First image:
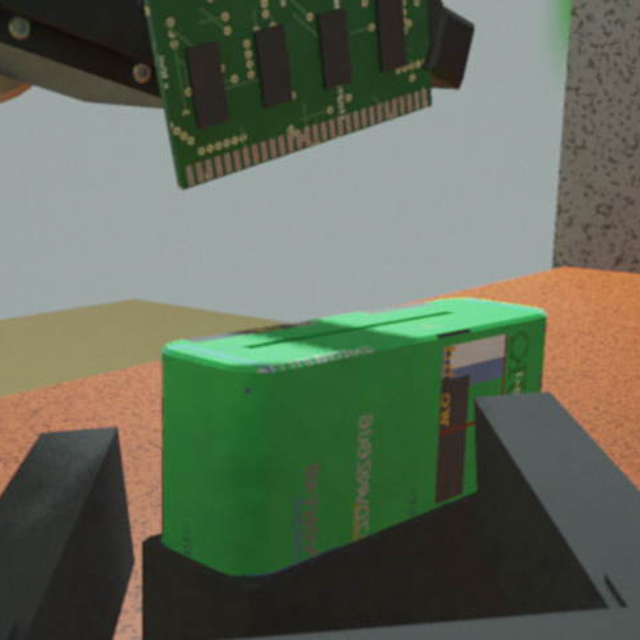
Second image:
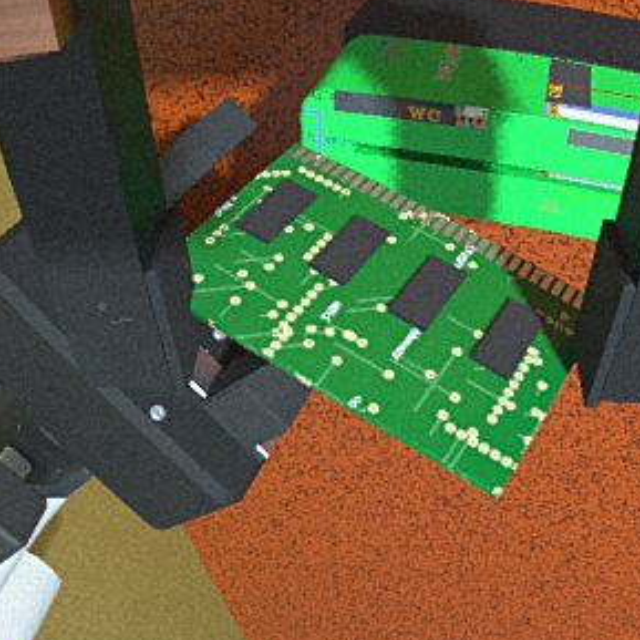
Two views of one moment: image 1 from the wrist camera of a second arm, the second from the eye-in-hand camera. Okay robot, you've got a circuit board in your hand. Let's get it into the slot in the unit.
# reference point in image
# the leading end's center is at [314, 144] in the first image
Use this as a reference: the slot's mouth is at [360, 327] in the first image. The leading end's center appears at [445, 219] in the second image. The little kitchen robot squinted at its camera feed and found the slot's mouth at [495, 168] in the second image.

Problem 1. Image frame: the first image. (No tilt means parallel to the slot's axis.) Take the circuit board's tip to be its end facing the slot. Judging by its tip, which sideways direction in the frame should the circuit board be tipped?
Left
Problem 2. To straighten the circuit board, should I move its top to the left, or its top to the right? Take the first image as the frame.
Top to the right
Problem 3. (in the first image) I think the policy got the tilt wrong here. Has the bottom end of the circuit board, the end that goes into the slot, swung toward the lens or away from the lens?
away
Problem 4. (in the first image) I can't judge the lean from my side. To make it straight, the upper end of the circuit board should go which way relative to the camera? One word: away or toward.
away
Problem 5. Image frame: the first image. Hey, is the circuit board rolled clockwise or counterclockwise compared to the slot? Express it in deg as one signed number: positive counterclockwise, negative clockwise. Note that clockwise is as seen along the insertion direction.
-10
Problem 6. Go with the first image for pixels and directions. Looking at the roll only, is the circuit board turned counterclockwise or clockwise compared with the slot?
clockwise
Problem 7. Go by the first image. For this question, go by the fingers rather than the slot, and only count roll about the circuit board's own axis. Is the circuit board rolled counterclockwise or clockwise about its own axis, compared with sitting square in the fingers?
clockwise
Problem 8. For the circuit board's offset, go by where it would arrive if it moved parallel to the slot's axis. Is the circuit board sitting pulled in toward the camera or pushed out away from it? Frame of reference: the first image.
Pushed out away from the camera, 1.6 mm.
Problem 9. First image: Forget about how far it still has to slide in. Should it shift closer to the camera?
Yes
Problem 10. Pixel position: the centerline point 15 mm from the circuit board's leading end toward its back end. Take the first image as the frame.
[305, 65]
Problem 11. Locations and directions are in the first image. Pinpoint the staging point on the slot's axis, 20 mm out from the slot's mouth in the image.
[364, 225]
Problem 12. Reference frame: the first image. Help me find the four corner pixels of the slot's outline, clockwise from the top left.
[240, 346], [446, 311], [456, 312], [251, 348]
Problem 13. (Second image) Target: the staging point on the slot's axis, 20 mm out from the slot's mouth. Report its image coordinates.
[483, 219]
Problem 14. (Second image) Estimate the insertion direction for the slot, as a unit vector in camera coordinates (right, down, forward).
[0.26, -0.69, 0.67]
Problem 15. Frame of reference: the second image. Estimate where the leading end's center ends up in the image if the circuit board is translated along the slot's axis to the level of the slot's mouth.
[473, 128]
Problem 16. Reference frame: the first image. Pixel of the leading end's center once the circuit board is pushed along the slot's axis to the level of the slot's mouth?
[309, 324]
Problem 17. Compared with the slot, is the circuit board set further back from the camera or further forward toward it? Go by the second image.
Further forward
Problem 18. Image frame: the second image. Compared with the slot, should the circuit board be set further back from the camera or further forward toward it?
Further back
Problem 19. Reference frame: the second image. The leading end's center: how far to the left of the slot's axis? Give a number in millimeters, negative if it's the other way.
+6.4
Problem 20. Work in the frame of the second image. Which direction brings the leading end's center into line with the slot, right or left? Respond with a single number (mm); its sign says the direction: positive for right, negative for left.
+6.4
